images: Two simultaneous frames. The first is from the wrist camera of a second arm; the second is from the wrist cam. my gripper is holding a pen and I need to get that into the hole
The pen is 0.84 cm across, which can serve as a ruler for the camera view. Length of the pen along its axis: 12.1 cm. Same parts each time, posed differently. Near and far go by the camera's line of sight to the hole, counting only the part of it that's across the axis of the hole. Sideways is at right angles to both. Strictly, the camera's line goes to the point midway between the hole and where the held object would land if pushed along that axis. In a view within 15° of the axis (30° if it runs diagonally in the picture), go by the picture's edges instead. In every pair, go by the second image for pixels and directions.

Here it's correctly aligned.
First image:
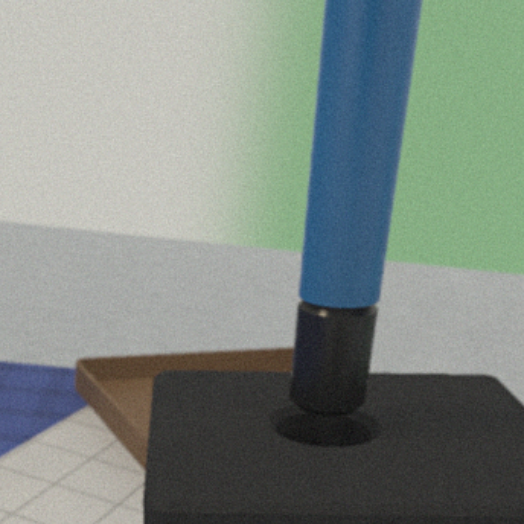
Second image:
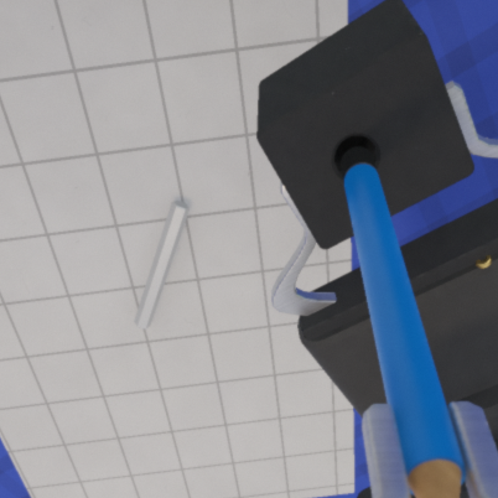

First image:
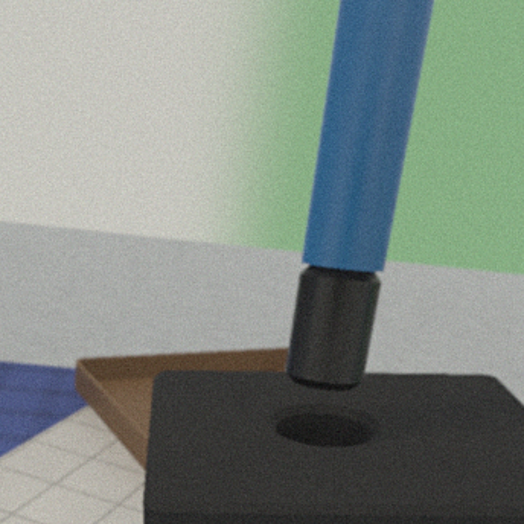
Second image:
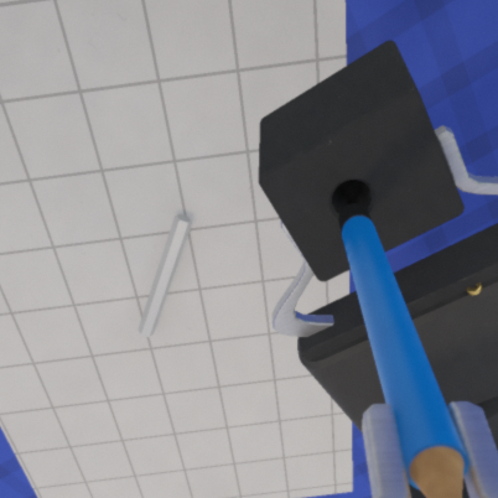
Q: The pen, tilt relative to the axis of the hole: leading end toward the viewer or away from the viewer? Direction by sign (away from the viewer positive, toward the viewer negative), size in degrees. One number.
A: 10

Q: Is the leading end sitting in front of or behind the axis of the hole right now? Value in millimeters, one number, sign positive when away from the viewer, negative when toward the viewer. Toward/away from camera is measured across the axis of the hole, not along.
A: 2
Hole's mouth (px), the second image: (352, 200)
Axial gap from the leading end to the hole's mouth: 5 mm

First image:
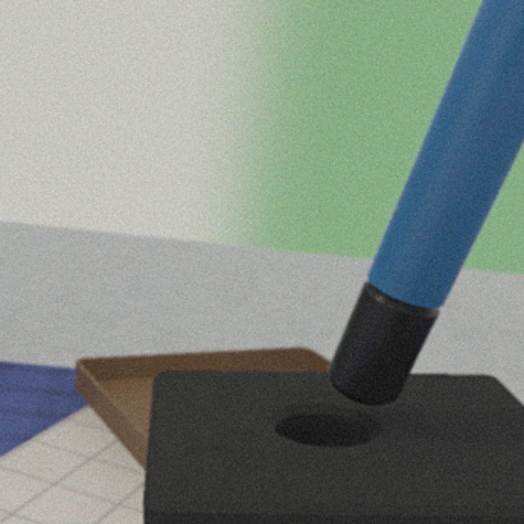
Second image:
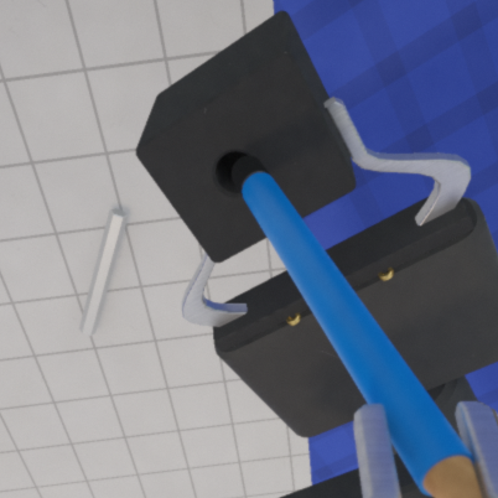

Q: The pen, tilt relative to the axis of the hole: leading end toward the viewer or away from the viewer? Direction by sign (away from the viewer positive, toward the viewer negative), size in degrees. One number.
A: 2

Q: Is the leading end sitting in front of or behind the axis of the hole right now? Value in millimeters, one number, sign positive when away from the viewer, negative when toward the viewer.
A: -3
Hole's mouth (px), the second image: (236, 174)
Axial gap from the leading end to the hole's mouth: 4 mm

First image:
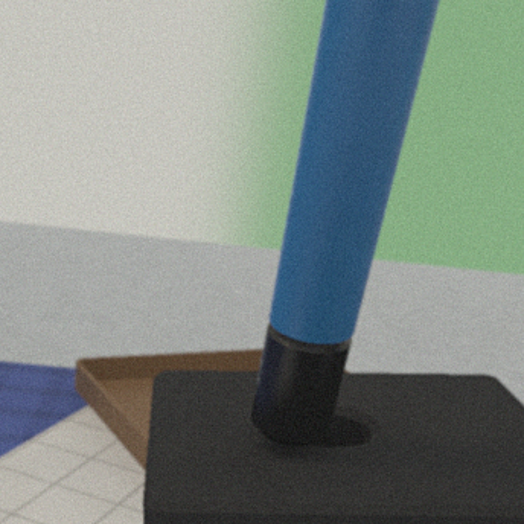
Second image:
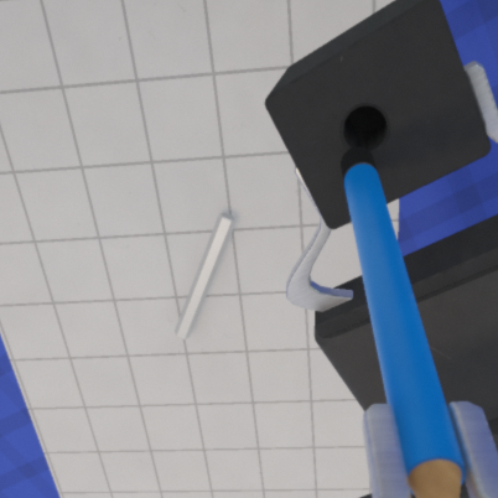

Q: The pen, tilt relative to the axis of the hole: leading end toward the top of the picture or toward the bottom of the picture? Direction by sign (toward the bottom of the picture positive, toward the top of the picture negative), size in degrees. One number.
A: -6

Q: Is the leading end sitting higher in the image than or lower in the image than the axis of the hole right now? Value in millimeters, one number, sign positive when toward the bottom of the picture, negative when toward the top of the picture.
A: 7
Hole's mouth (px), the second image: (364, 130)
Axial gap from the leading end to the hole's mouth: 2 mm

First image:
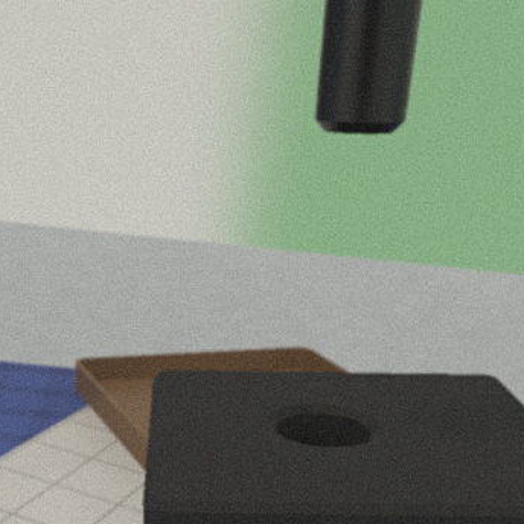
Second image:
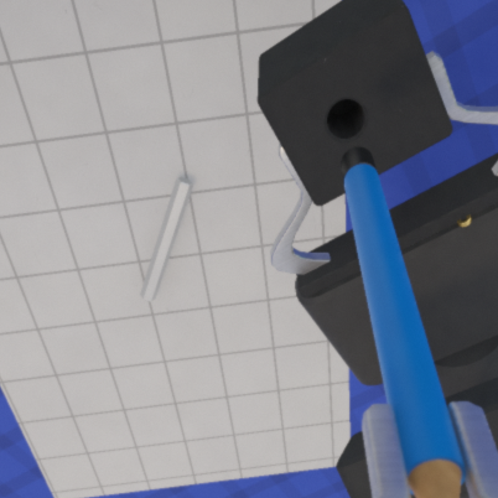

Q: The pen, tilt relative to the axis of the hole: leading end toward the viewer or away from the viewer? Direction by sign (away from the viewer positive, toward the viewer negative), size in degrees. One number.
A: 0

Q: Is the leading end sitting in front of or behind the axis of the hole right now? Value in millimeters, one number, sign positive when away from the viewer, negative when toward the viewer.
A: 0
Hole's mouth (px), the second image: (346, 120)
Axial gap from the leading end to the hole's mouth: 30 mm

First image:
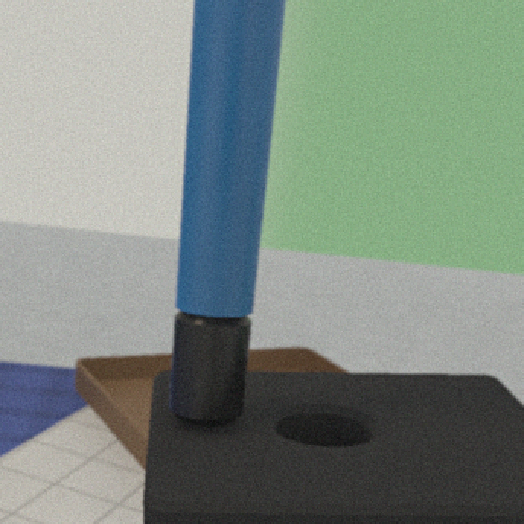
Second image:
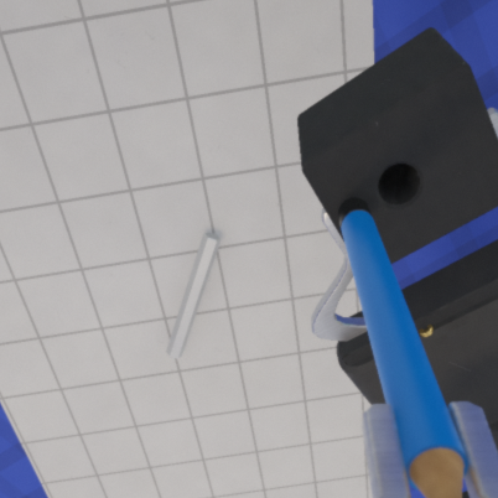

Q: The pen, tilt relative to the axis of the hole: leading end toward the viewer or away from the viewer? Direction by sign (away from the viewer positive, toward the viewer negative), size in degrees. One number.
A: 5

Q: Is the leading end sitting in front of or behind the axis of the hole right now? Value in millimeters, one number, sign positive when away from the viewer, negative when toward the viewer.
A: 2
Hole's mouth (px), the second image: (399, 185)
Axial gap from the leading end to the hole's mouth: 0 mm
